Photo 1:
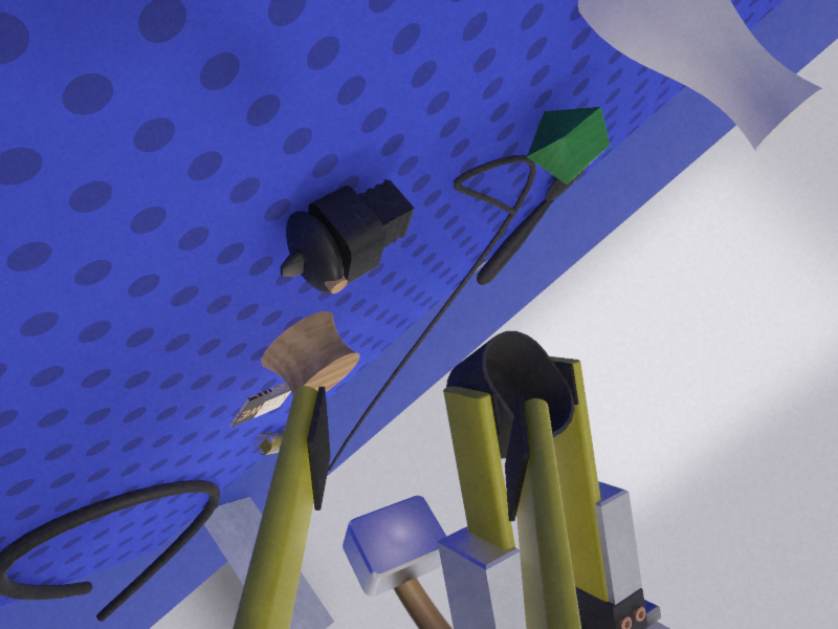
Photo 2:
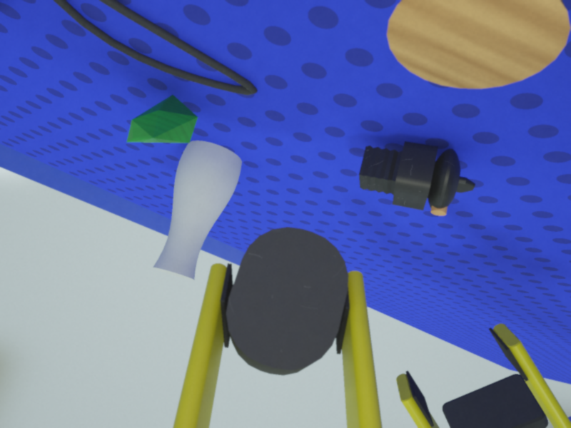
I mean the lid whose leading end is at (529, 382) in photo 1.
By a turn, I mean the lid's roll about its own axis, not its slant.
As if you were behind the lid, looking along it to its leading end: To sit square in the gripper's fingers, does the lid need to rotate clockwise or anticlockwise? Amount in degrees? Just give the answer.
13° anticlockwise
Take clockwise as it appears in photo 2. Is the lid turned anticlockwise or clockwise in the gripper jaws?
Clockwise
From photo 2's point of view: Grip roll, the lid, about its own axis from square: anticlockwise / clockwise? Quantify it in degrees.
13° clockwise
